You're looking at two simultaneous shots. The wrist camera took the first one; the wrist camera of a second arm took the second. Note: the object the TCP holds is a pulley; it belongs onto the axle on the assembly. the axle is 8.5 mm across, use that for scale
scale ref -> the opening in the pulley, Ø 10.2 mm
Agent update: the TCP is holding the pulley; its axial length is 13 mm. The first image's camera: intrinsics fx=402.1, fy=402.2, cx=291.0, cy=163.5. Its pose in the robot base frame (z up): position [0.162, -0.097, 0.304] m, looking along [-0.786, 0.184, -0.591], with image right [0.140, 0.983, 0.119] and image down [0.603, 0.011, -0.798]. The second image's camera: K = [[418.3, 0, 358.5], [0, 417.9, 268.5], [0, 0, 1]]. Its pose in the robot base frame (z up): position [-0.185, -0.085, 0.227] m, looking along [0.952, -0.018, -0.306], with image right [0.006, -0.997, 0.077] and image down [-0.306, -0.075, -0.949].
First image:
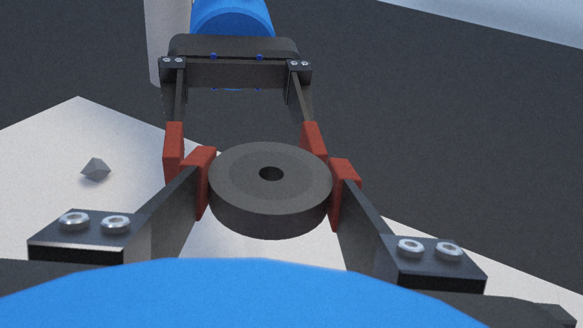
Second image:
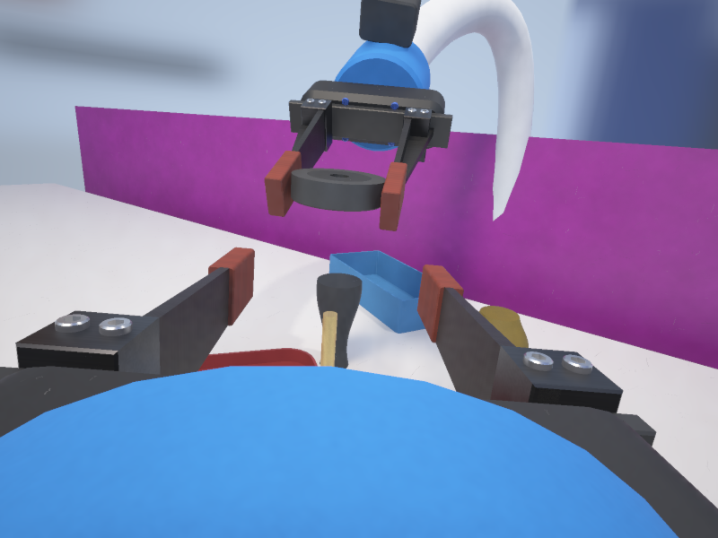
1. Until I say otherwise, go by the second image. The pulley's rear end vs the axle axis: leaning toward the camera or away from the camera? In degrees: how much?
3° toward
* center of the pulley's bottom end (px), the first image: (269, 199)
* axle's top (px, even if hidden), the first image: (258, 298)
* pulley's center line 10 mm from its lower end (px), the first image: (270, 179)
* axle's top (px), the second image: (330, 314)
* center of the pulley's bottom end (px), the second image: (337, 200)
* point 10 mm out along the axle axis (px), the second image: (331, 298)
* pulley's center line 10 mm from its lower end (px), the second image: (339, 181)
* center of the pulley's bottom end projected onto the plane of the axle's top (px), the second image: (330, 315)
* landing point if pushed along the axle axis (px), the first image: (257, 295)
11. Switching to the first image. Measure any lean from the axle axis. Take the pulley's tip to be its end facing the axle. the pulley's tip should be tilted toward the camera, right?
no
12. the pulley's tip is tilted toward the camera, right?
yes
